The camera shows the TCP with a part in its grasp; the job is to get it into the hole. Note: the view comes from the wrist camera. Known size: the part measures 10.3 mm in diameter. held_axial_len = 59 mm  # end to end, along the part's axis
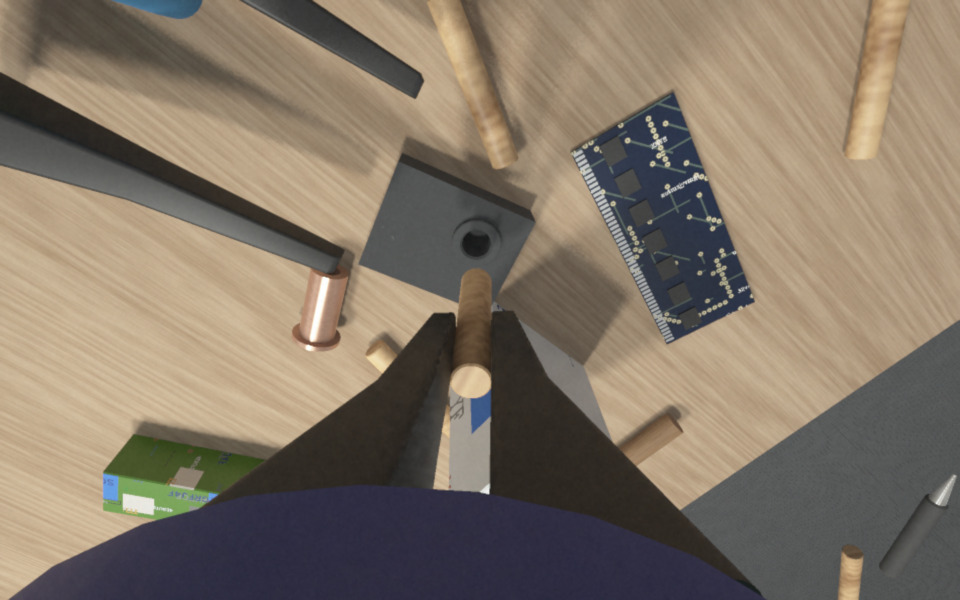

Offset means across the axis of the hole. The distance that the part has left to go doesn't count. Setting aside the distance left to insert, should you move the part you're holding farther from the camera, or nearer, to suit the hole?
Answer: Nearer
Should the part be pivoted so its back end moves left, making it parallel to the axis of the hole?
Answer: No
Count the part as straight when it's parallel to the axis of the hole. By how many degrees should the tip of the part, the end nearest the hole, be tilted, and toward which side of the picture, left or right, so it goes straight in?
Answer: 3° to the left
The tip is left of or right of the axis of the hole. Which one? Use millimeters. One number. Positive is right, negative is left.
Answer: -1.2
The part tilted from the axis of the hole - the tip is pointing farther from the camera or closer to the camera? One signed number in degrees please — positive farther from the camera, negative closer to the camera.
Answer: 1
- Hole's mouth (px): (476, 244)
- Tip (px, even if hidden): (476, 281)
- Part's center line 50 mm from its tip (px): (472, 362)
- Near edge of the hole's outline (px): (475, 230)
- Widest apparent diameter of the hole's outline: 29 px
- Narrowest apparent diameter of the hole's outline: 27 px
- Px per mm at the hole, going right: 2.7
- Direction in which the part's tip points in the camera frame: [0.02, -0.45, 0.89]
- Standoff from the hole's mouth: 20.8 mm
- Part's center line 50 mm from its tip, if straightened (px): (483, 363)
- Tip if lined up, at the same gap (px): (478, 266)
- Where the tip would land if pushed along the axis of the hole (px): (474, 258)
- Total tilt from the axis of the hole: 3°
